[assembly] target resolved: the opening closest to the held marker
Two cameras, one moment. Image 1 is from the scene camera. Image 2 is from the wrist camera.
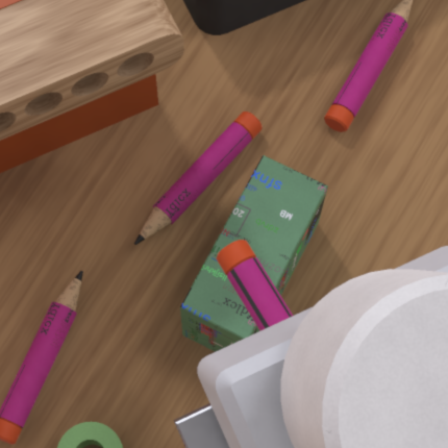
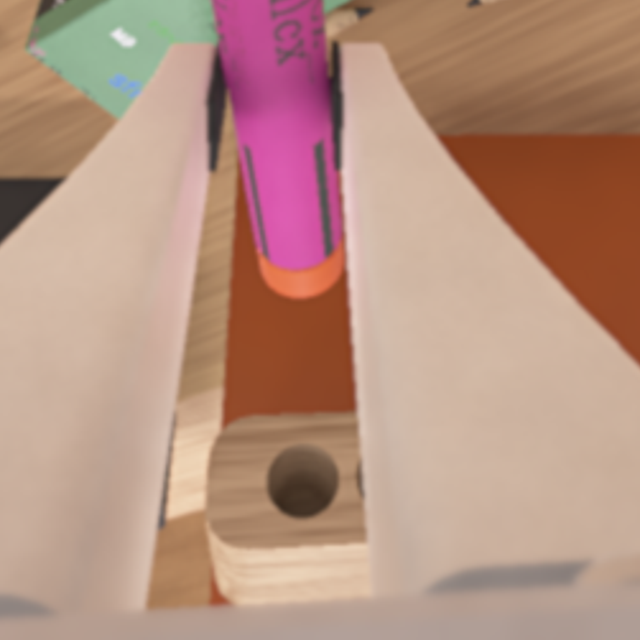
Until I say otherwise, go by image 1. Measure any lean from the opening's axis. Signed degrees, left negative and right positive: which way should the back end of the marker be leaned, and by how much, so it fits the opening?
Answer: -4.7°
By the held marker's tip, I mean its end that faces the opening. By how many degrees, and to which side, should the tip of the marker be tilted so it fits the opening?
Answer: 4.7° to the right
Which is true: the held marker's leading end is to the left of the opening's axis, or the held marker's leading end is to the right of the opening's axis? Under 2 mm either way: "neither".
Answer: neither
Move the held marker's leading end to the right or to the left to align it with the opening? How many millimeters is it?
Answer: Left, 1 mm
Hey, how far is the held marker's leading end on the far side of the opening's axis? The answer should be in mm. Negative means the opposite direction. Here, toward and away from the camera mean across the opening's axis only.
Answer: 0
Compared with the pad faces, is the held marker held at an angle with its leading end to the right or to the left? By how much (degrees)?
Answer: Left, 4.8 degrees
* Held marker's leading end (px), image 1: [230, 248]
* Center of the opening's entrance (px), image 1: [135, 64]
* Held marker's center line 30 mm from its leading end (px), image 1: [269, 312]
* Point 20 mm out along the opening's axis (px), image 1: [155, 104]
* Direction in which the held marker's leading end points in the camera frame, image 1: [-0.50, -0.82, 0.29]
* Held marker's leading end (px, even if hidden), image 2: [303, 263]
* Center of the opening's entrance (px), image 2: [303, 480]
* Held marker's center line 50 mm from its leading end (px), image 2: [274, 50]
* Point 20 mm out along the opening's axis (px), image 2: [303, 442]
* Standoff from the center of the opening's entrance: 89 mm
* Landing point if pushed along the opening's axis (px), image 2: [299, 481]
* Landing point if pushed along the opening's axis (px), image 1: [137, 63]
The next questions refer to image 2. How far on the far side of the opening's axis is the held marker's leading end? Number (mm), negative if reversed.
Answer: 0
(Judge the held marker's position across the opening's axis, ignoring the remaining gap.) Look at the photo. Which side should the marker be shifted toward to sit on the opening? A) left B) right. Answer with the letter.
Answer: B
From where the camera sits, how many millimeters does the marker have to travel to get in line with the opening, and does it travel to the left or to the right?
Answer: 1 mm, to the right
